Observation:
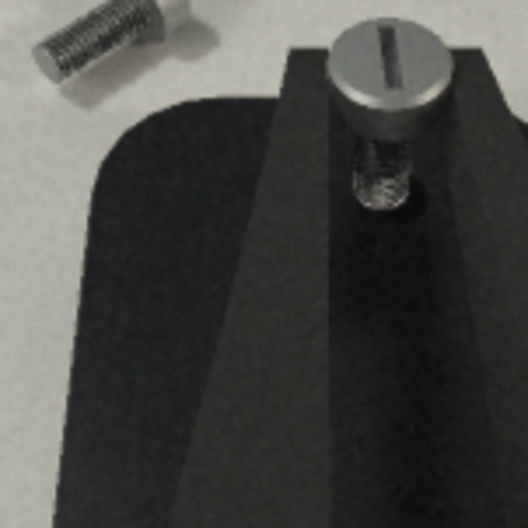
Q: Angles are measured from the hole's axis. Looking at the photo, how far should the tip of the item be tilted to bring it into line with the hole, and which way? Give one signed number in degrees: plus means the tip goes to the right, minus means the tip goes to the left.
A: -4°
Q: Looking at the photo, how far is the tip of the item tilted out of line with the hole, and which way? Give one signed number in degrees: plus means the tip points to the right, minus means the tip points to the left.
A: 4°
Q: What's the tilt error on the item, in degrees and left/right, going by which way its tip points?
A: 4° right
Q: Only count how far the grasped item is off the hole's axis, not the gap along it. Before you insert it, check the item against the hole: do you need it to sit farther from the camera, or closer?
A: Farther
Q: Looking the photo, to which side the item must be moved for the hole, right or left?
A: Right
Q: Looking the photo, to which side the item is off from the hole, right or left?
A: Left
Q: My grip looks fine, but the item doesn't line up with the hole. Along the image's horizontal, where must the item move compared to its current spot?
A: To the right of it.
